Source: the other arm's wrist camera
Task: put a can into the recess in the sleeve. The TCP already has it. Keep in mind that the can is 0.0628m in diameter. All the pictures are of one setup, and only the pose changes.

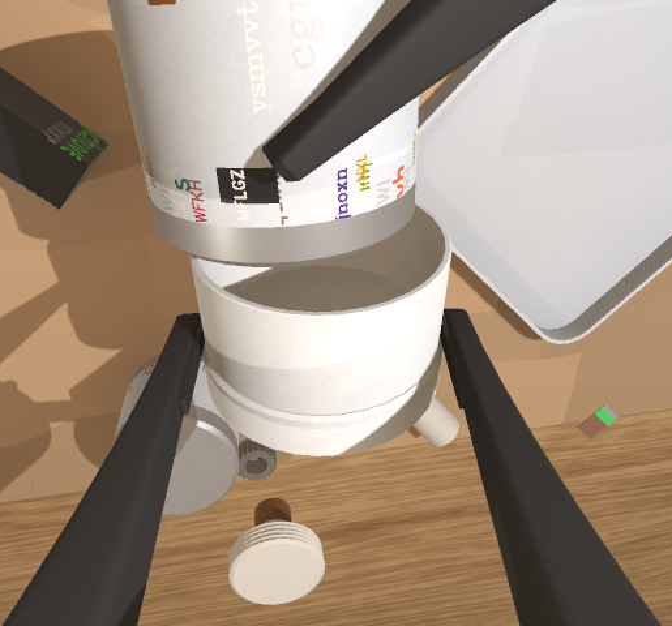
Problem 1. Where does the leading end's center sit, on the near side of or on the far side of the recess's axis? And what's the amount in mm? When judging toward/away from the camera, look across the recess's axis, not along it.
near side, 4.1 mm
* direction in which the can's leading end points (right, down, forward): [0.04, 0.85, 0.52]
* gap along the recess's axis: 9.3 mm

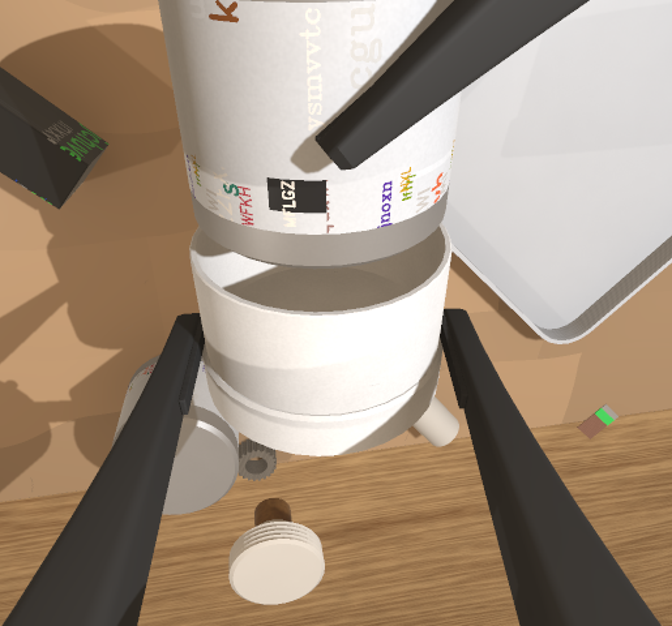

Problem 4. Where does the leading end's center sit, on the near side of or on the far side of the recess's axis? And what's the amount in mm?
0.0 mm
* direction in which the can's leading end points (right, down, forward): [0.00, 0.79, 0.61]
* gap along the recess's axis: 9.2 mm

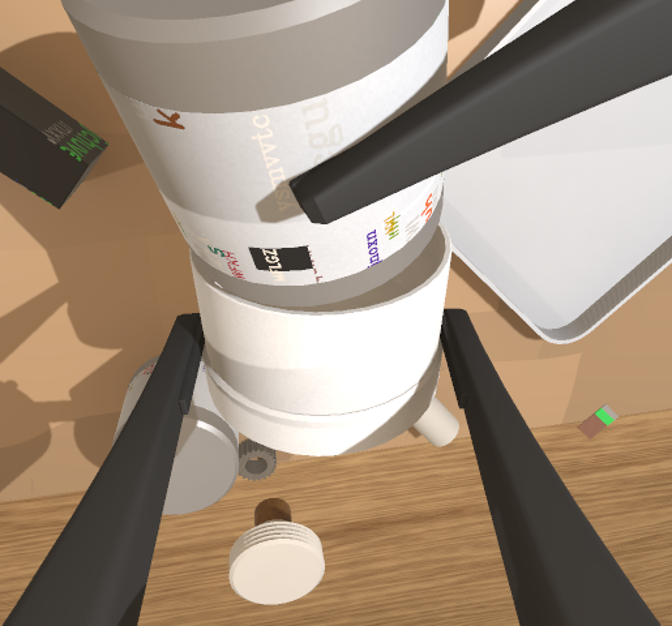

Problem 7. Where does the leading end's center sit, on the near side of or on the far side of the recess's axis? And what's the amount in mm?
near side, 4.2 mm
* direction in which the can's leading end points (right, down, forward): [0.14, 0.56, 0.82]
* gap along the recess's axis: 10.9 mm
